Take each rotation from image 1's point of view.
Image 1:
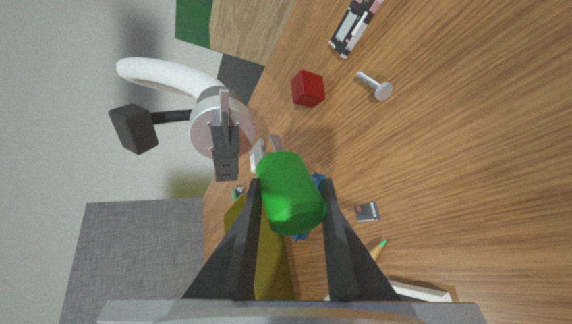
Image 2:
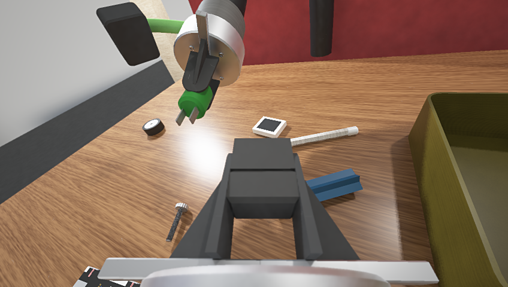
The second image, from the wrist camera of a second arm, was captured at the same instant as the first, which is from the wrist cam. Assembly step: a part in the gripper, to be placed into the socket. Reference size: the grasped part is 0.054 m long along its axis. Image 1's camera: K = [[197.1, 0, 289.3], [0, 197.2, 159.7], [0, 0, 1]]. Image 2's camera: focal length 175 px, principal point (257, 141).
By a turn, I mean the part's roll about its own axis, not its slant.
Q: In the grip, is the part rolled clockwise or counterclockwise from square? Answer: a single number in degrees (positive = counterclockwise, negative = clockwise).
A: -23
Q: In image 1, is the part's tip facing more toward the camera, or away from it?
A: Away
